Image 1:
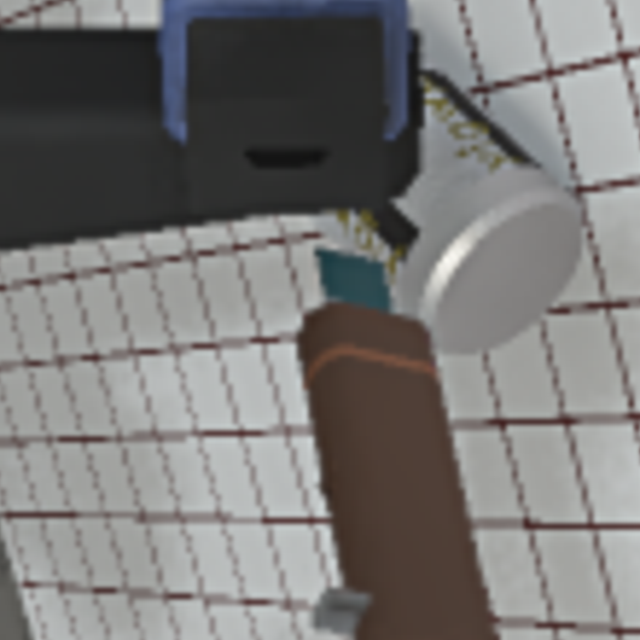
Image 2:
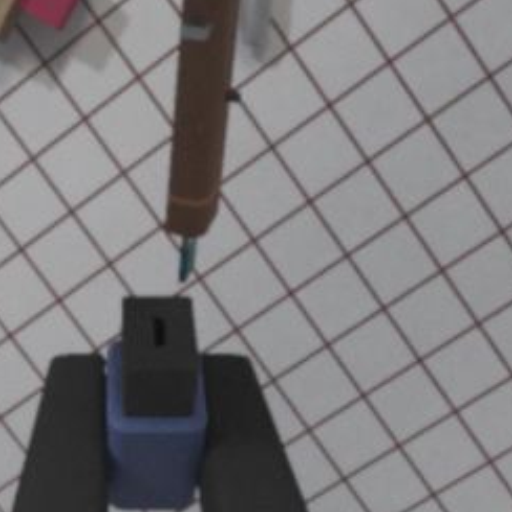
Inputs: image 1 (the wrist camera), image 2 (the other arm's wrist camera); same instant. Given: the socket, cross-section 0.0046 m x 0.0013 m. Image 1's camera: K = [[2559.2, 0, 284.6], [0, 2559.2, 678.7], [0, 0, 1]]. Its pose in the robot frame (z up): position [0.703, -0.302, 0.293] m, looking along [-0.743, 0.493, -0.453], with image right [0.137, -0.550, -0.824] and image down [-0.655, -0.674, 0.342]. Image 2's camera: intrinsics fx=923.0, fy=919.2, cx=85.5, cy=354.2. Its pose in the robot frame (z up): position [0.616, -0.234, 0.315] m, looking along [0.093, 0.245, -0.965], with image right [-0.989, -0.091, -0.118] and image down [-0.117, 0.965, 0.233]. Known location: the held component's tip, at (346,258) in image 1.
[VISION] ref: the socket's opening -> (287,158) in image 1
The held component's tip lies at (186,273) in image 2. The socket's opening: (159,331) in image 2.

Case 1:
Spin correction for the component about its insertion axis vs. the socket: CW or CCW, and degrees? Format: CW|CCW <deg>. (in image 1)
CCW 22
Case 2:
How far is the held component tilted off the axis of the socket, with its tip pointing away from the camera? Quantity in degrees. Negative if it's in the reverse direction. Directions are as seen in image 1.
0
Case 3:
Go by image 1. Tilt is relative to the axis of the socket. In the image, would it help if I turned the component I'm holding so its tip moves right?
Yes
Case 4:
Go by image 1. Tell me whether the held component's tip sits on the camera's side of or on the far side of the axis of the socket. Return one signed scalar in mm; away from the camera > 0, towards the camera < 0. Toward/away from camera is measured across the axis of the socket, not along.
3
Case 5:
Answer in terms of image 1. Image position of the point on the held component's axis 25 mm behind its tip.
(414,590)
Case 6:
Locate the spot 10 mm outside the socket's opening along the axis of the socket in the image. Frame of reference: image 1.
(289,274)
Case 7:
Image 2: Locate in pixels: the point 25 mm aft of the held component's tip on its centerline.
(208,38)
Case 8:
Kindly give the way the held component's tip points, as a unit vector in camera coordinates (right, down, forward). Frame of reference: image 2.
[0.00, 0.75, 0.66]
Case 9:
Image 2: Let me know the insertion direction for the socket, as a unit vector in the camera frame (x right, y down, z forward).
[0.00, 0.68, 0.73]
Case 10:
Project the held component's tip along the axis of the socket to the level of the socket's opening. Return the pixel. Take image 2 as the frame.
(182,310)
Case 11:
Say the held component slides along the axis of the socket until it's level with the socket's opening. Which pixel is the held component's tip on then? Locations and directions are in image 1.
(343,196)
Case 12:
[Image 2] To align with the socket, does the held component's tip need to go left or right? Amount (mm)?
Left, 2 mm
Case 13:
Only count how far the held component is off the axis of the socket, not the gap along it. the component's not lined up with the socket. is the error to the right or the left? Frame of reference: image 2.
to the right
